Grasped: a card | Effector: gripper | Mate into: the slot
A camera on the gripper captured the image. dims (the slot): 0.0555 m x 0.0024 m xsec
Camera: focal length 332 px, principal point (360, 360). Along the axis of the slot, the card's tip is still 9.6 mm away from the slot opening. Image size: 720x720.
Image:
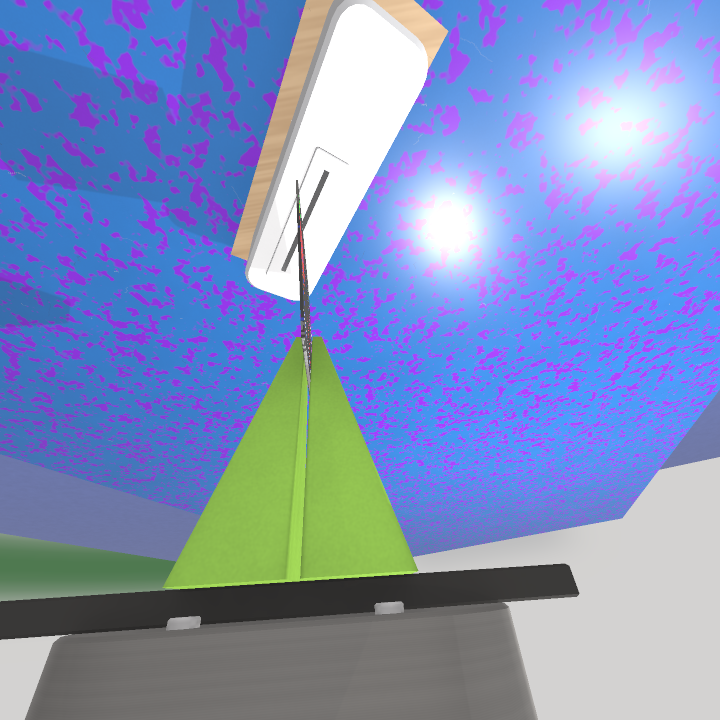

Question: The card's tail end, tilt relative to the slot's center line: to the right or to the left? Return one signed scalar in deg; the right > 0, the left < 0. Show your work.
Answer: Tip at (302, 240)
50 mm back along its center line: (306, 315)
If it were straight, that would be at (300, 311)
The difference has a component of 6.7 px to the right
At about 2.74 px/mm, that's 6.7 / 2.74 = 2.4 mm
Its tail end leans asin(2.4 / 50) = 3° that way, so its tip points to the left
So: +3
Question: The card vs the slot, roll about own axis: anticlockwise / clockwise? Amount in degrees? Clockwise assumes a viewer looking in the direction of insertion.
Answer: anticlockwise, 27 deg
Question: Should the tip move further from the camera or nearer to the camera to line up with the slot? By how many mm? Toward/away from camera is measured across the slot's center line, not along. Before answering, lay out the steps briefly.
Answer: Tip at (302, 240), slot at (302, 226)
Gap along the axis ≈ 9.6 mm
Pushed straight in, it lands at (303, 230)
Its miss has a component of 3.4 px further from the camera
Scale that way ≈ 1.96 px/mm
Offset = 3.4 / 1.96 = 1.7 mm
So: nearer, 1.7 mm
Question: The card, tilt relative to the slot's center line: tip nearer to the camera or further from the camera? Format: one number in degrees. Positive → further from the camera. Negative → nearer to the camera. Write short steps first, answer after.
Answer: If it were straight, the card would be seen about 30° from end-on
It's seen about 32° from end-on
Its tail end leans 32 - 30 = 2° further from the camera, so its tip points nearer to the camera
So: -2
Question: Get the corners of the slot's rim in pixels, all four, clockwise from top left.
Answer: (324, 169), (329, 172), (285, 272), (280, 270)
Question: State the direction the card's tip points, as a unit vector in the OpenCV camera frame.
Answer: [-0.13, -0.78, 0.61]
